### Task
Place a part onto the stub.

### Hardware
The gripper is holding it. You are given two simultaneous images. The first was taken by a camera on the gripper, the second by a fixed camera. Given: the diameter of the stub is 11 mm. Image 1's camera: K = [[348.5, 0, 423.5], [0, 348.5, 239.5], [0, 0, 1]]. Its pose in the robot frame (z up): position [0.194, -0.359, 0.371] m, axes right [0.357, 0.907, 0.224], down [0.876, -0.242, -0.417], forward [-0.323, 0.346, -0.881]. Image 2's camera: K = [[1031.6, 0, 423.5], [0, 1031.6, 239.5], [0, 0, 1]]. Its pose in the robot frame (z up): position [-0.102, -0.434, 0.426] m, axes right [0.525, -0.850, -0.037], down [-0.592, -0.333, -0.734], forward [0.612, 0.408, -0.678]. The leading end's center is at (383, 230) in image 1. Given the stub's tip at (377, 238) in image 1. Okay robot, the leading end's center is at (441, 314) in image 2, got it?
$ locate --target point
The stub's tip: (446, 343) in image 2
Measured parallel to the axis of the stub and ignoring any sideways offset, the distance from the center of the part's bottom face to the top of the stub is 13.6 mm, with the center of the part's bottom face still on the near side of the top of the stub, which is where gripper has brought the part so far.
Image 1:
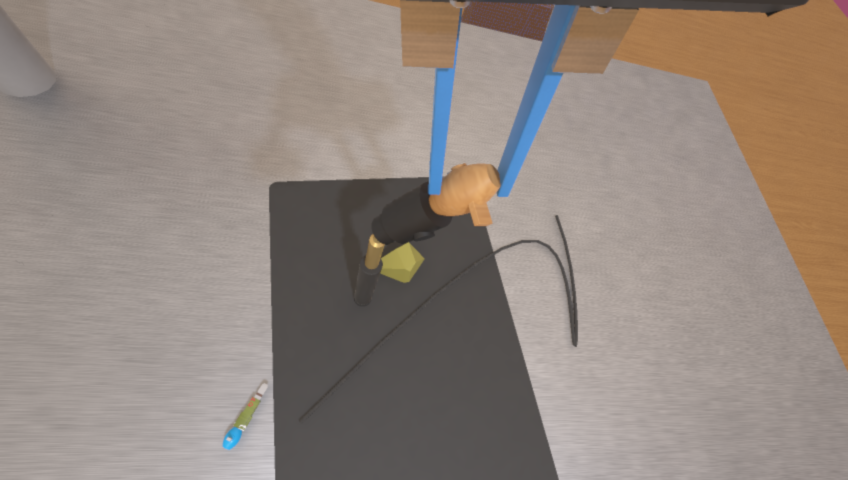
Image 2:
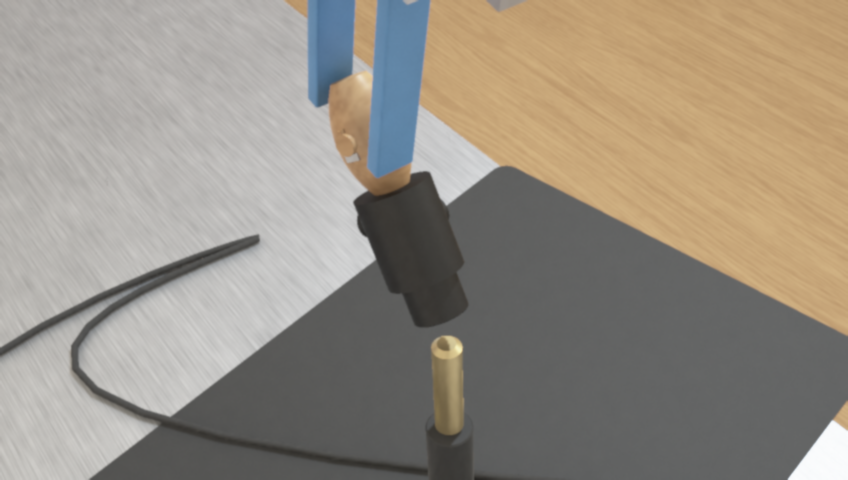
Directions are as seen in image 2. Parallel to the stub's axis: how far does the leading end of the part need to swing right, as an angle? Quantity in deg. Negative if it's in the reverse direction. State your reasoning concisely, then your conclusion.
Leading end at (441, 314)
50 mm back along its center line: (389, 181)
If it were straight, that would be at (437, 204)
The difference has a component of 49.0 px left
At about 3.09 px/mm, that's 49.0 / 3.09 = 15.9 mm
Its top leans asin(15.9 / 50) = 19° that way, so its leading end points right
So: -19

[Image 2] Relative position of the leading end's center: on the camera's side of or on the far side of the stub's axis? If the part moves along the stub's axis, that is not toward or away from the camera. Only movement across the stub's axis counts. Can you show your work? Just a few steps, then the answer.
Image 2: leading end at (441, 314), stub at (446, 343)
Image 1: leading end at (383, 230), stub at (377, 238)
Let g be the gap along the axis, d the offset away from image 2's camera, and s the offset to the right in image 2
s ≈ -1.4 mm
In image 2 it looks 10.2 mm out along the axis: 0.66 g + 0.75 d = 10.2
In image 1 it looks 2.0 mm across the axis (right is positive): 0.9 d - 0.44 s = 2.0
Solving: g = 13.7 mm, d = 1.5 mm
So: Far side

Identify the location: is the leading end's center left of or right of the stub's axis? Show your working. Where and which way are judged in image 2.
Leading end at (441, 314), stub at (446, 343)
Gap along the axis ≈ 13.6 mm
Pushed straight on, it lands at (442, 340)
Its miss has a component of 4.0 px left
Scale that way ≈ 2.83 px/mm
Offset = 4.0 / 2.83 = 1.4 mm
So: Left

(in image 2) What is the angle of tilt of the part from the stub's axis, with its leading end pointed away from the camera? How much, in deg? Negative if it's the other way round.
-27
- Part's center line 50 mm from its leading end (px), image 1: (439, 202)
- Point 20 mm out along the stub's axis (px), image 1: (381, 225)
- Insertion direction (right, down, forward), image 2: [0.04, 0.73, 0.68]
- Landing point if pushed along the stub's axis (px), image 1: (380, 238)
